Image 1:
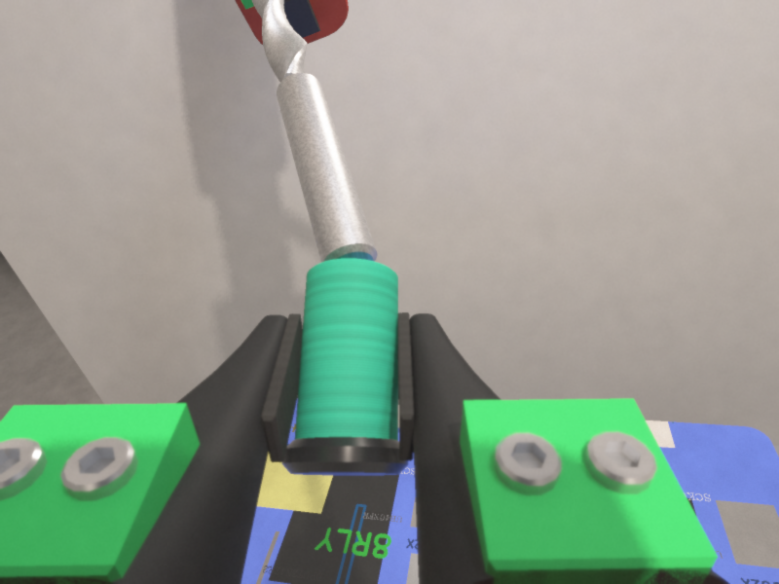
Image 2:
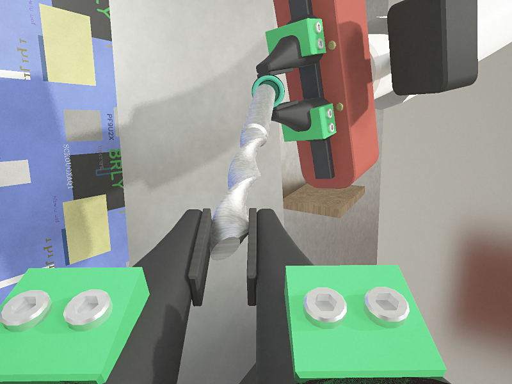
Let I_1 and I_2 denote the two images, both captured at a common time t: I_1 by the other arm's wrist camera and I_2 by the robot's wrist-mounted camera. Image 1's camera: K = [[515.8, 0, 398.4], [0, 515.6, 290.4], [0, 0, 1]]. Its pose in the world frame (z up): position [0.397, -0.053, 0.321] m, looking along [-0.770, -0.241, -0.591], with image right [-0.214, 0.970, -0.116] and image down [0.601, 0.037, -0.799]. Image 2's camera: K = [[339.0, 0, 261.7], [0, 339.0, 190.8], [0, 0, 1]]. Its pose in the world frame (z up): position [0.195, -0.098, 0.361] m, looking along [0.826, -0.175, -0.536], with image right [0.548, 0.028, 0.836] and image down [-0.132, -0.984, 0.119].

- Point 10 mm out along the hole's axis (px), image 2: (268, 92)
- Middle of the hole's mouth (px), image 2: (268, 92)
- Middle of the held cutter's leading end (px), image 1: (351, 265)
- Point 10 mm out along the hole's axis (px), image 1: (354, 222)
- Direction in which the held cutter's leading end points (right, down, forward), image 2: [0.09, -0.57, 0.81]
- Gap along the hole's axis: 2.6 mm
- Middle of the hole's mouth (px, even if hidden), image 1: (352, 276)
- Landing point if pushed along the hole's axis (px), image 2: (265, 93)
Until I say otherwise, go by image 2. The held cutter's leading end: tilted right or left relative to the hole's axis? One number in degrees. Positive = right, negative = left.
5
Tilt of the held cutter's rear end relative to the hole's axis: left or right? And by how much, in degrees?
5° left
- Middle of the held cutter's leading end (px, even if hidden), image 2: (265, 93)
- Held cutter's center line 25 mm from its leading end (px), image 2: (259, 115)
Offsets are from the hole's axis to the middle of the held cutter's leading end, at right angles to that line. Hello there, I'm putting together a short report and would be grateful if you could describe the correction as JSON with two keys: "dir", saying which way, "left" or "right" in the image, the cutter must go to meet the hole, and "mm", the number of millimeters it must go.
{"dir": "right", "mm": 1.4}
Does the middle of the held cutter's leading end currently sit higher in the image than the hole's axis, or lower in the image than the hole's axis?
Lower
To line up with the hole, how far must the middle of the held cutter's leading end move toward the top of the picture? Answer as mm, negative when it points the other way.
0.7
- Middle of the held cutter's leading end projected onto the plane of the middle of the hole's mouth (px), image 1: (351, 279)
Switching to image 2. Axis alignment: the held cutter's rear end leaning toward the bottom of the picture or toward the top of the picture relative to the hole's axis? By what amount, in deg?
18° down
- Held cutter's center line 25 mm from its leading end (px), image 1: (319, 158)
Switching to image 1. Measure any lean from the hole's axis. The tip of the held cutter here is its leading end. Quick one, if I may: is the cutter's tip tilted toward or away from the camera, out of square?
Toward
